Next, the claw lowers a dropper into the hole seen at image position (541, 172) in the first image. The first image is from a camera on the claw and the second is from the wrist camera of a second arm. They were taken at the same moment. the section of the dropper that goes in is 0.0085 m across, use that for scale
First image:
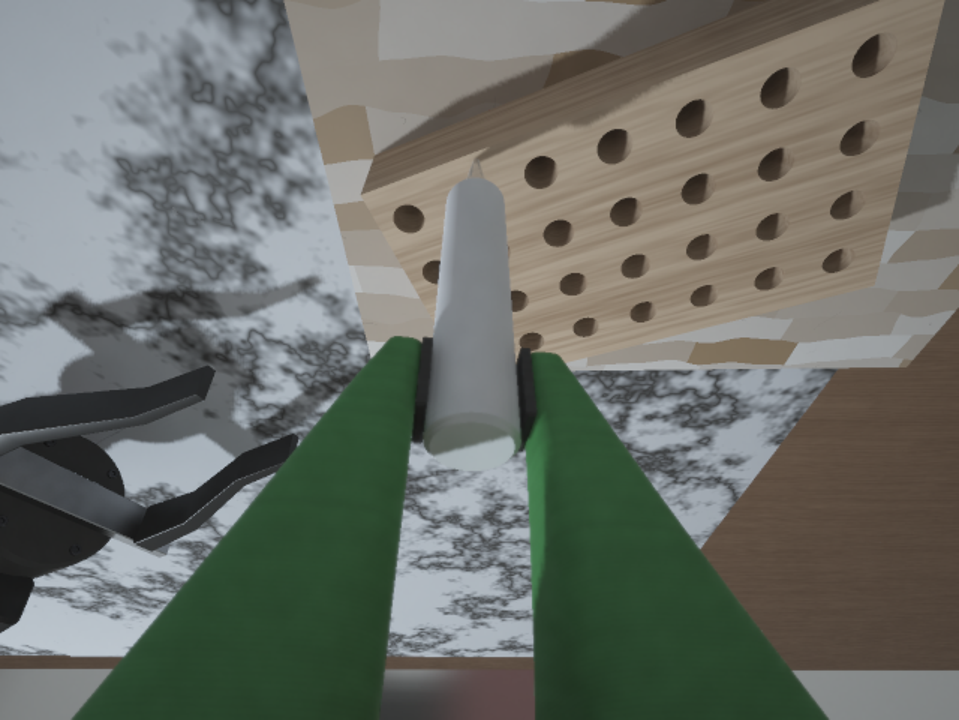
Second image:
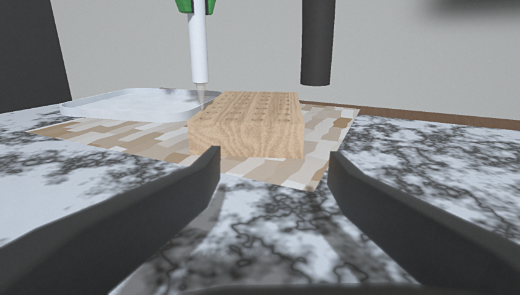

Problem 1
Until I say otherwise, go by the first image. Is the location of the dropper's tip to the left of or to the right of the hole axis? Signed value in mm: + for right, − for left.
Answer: -18.1
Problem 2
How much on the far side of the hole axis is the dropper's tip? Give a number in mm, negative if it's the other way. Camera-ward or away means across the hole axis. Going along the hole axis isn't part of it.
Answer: -6.1
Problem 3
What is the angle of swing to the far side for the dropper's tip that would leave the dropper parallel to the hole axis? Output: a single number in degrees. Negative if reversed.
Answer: 0
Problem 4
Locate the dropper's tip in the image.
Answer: (476, 160)
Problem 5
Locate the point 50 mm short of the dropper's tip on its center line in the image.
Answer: (474, 262)
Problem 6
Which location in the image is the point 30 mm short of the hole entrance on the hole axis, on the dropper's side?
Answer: (551, 227)
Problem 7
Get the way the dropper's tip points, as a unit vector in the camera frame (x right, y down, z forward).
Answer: [0.00, -0.72, 0.70]
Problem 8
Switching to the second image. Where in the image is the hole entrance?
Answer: (217, 107)
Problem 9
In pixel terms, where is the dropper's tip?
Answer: (202, 110)
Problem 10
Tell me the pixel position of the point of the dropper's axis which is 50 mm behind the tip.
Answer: (198, 52)
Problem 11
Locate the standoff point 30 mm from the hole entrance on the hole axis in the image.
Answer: (215, 75)
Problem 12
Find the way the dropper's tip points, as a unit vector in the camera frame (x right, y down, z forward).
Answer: [-0.01, 0.94, 0.35]
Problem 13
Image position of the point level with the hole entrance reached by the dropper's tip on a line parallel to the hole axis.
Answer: (202, 110)
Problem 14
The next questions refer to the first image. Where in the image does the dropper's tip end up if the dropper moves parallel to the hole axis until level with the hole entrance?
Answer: (476, 160)
